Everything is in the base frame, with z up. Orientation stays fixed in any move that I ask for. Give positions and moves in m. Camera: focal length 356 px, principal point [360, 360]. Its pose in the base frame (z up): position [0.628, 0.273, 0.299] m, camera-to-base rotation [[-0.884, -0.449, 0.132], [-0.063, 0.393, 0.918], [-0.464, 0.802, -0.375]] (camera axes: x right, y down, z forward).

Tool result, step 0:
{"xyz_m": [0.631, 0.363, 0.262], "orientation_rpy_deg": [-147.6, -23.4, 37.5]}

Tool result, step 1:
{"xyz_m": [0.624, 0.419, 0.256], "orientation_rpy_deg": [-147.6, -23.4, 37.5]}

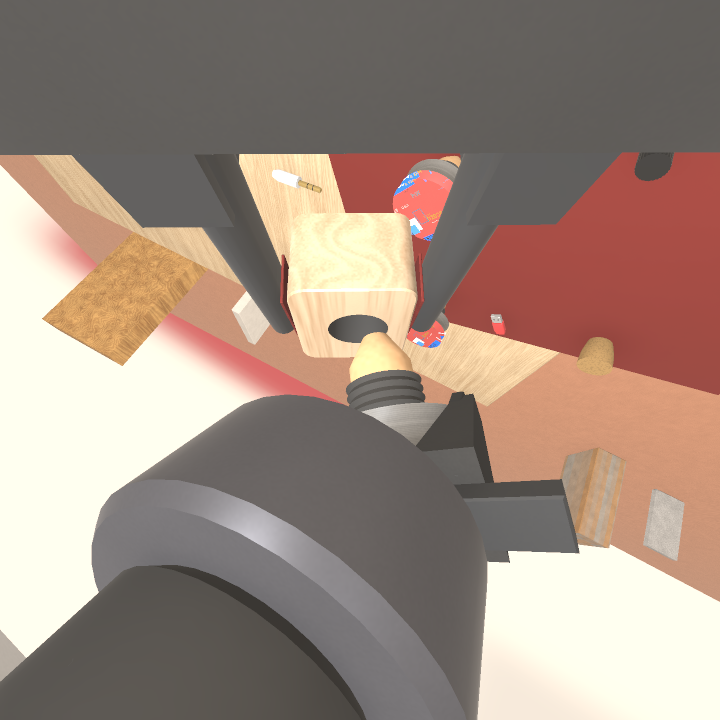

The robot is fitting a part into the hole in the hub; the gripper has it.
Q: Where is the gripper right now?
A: [0.624, 0.419, 0.256]
